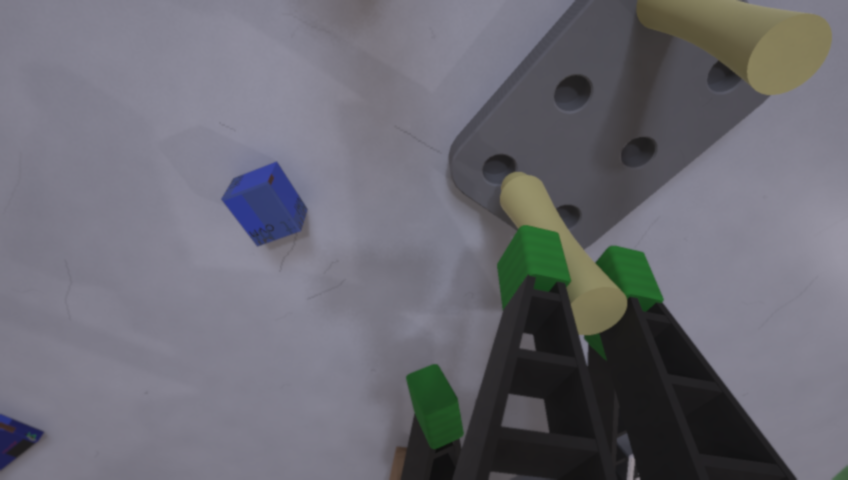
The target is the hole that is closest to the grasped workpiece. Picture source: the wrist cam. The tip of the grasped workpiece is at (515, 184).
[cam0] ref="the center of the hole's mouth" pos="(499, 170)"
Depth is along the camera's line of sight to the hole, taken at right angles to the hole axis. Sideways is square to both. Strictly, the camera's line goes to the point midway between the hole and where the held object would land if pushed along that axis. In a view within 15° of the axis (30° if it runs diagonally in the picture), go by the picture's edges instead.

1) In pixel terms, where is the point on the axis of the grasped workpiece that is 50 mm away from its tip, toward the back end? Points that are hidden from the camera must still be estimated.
(584, 293)

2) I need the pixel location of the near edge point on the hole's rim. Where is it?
(494, 156)

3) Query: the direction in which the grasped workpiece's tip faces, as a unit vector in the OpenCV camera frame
[-0.15, -0.56, 0.81]

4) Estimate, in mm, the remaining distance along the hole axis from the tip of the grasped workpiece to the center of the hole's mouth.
6.1 mm

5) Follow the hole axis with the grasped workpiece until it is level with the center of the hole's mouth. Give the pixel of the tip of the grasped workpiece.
(511, 174)

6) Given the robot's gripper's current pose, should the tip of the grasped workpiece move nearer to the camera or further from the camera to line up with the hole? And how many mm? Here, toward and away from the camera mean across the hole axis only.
nearer, 3.1 mm

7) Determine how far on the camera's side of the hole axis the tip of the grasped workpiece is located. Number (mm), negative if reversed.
-3.1

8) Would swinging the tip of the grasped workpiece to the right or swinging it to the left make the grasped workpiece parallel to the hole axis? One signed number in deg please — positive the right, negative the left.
+6

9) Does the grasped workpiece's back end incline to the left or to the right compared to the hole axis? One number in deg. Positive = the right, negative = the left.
+6

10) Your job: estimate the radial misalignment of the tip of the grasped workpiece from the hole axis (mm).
4.3 mm
